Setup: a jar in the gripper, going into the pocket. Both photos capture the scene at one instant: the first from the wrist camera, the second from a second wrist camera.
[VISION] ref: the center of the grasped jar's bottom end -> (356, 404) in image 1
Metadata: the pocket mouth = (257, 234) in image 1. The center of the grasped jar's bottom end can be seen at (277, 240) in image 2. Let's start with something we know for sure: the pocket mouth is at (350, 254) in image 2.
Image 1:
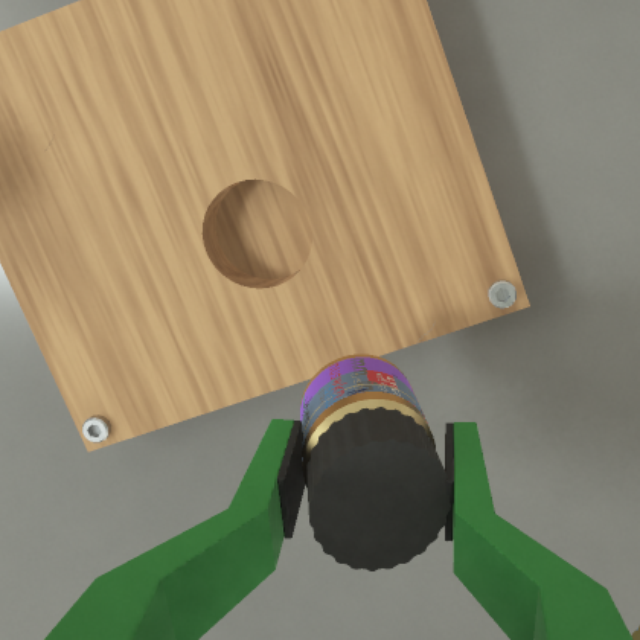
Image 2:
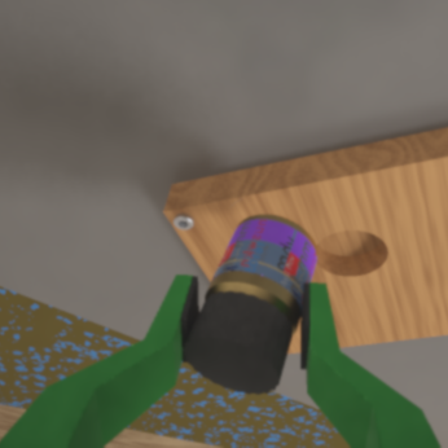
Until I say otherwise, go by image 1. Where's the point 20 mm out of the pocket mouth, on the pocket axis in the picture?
(231, 251)
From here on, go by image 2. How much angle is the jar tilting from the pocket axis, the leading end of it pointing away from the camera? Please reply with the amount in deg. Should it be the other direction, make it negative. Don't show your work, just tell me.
2.0
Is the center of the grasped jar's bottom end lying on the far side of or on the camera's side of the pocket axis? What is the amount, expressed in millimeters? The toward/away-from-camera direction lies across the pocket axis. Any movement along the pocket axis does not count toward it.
Camera's side, 36 mm
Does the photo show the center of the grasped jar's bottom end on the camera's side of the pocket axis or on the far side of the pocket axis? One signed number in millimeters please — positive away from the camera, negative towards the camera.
-36
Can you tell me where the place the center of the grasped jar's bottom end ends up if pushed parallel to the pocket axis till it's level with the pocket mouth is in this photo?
(281, 185)
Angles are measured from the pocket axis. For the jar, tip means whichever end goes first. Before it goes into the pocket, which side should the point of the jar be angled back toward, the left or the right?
It should be angled back toward the left.
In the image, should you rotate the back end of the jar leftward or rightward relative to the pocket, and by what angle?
Rightward, 13.3°
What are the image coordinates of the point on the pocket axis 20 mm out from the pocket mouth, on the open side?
(354, 302)
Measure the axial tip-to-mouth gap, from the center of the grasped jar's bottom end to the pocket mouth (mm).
22 mm
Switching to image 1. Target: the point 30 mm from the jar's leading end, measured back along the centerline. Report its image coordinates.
(374, 477)
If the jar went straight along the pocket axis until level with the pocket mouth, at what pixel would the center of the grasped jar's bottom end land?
(368, 366)
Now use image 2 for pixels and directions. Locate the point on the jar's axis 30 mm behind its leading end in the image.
(243, 332)
